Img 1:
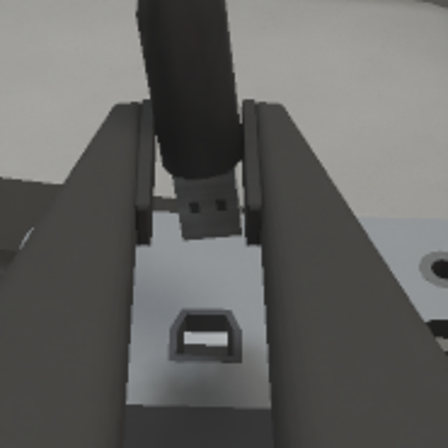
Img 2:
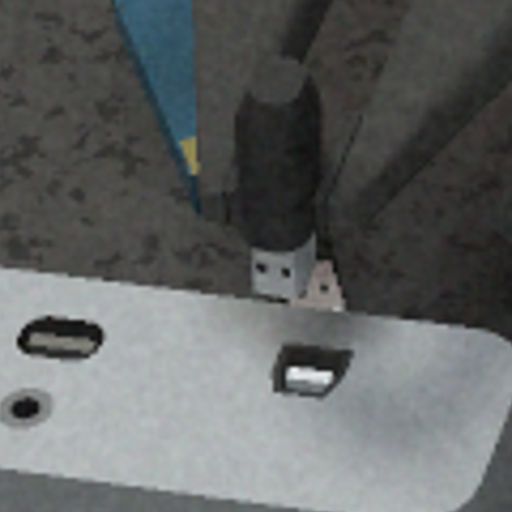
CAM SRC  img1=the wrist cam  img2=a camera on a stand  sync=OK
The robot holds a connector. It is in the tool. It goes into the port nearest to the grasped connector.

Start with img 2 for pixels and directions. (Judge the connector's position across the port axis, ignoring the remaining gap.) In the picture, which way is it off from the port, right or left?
left
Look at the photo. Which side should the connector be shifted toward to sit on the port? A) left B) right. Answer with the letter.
B
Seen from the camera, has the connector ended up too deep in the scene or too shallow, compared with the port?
Too shallow
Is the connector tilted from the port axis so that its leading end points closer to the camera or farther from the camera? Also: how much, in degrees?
Farther, 6 degrees
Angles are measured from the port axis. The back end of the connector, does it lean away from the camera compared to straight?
No
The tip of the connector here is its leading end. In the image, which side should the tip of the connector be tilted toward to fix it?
Right
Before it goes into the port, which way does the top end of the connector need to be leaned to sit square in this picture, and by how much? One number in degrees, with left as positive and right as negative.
5°
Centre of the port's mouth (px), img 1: (205, 334)
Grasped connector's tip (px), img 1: (212, 221)
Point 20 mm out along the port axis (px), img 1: (206, 236)
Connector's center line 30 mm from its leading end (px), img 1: (184, 30)
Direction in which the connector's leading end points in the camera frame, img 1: [0.12, 0.83, 0.54]
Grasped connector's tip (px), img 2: (281, 278)
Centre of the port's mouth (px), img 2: (308, 371)
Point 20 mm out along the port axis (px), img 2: (292, 269)
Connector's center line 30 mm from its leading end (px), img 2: (278, 130)
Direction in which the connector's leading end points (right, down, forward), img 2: [-0.09, 0.73, 0.68]
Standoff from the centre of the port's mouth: 20.5 mm
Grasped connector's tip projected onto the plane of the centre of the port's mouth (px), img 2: (298, 382)
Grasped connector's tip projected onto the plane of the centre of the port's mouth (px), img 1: (211, 322)
